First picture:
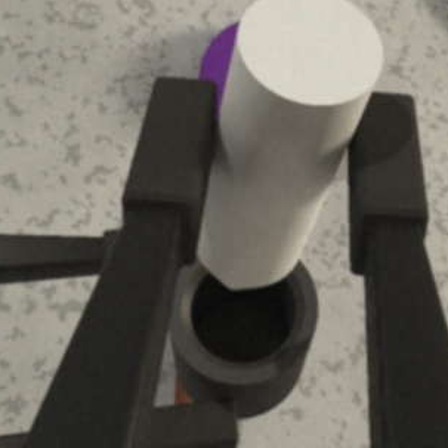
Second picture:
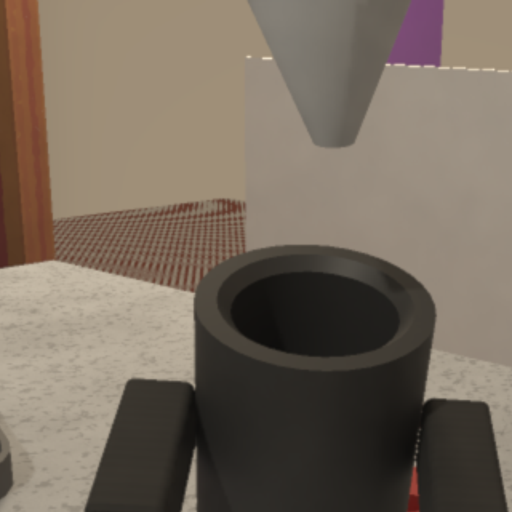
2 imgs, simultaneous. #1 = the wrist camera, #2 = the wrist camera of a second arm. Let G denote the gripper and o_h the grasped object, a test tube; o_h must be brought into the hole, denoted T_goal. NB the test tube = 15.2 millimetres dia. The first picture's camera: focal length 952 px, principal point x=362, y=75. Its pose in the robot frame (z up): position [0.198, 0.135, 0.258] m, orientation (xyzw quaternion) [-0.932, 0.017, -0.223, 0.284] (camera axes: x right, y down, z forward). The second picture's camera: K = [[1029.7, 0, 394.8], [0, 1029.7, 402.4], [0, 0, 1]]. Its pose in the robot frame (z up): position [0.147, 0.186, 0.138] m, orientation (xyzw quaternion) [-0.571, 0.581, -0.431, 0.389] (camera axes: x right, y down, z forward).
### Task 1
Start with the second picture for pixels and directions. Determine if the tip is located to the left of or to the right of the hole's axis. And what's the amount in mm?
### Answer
right, 0.6 mm

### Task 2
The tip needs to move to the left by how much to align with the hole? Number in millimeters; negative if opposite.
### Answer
0.6

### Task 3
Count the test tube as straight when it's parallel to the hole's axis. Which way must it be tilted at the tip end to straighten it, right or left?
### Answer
left

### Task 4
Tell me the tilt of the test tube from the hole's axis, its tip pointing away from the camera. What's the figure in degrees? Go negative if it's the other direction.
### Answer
-7.5

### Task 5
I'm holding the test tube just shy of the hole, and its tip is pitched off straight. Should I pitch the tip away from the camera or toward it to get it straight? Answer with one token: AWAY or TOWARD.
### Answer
AWAY

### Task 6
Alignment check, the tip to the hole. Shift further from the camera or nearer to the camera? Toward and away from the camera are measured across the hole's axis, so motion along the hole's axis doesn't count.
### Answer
further
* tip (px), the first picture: x=234, y=277
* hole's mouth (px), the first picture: x=243, y=307
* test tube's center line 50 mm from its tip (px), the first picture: x=298, y=84
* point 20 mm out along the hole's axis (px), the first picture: x=246, y=268
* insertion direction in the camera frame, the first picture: [-0.13, 0.50, 0.86]
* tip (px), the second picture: x=334, y=142
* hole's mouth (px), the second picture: x=316, y=301
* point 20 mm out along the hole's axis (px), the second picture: x=329, y=115
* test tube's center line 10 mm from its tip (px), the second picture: x=330, y=28
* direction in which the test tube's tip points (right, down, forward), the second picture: [0.00, 0.88, 0.48]
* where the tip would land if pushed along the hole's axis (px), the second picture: x=321, y=311
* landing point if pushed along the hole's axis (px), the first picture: x=233, y=311

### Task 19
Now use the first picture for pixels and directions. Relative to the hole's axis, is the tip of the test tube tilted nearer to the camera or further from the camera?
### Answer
nearer

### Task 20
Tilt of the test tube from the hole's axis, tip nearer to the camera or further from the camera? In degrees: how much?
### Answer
nearer, 6.8°

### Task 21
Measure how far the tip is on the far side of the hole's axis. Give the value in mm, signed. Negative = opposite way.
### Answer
-0.8
